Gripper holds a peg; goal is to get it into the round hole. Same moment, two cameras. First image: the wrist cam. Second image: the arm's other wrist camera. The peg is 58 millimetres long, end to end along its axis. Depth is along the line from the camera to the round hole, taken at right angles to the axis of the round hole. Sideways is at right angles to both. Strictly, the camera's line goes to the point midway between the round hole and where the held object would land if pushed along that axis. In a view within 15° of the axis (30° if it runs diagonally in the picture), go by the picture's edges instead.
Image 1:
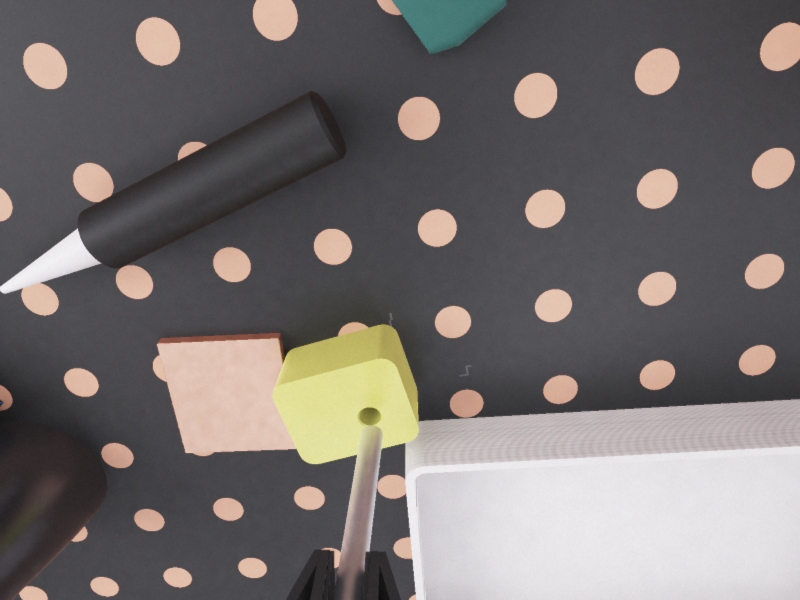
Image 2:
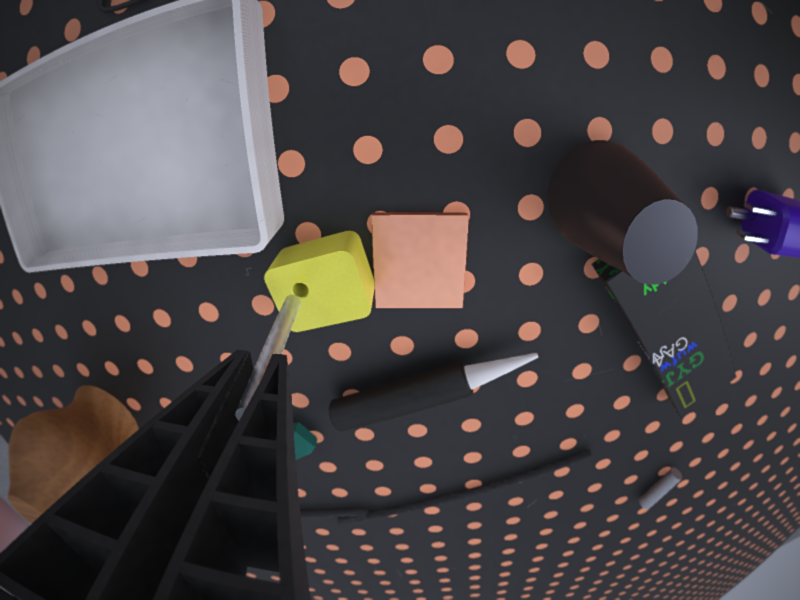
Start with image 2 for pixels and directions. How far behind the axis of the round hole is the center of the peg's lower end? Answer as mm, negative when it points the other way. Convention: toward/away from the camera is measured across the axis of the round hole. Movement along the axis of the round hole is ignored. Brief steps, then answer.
Image 2: tip at (292, 301), round hole at (300, 290)
Image 1: tip at (372, 433), round hole at (370, 417)
Let g be the gap along the axis, d the offset away from image 2's camera, and s the offset to the right in image 2
s ≈ -0.7 mm
In image 2 it looks 4.7 mm out along the axis: 0.54 g + 0.84 d = 4.7
In image 1 it looks 4.2 mm out along the axis: 0.6 g - 0.75 d - 0.29 s = 4.2
Solving: g = 7.6 mm, d = 0.7 mm
Final answer: 0.7

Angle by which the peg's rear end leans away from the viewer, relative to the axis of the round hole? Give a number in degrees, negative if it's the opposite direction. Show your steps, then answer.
If it were straight, the peg would be seen about 35° from end-on
It's seen about 30° from end-on
Its rear end leans 35 - 30 = 5° toward the viewer, so its tip points away from the viewer
Final answer: -5

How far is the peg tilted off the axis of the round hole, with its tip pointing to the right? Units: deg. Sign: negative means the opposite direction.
-1

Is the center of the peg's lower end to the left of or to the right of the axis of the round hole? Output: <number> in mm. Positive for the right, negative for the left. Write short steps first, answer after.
Tip at (292, 301), round hole at (300, 290)
Gap along the axis ≈ 7.6 mm
Pushed straight in, it lands at (297, 291)
Its miss has a component of 1.9 px to the left
Scale that way ≈ 2.69 px/mm
Offset = 1.9 / 2.69 = 0.7 mm
Final answer: -0.7
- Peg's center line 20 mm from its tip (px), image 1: (363, 492)
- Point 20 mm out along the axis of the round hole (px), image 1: (365, 467)
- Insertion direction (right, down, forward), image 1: [0.01, -0.42, 0.91]
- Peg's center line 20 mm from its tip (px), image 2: (280, 331)
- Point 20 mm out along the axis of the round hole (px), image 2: (286, 320)
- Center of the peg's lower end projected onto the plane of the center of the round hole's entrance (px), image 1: (373, 416)
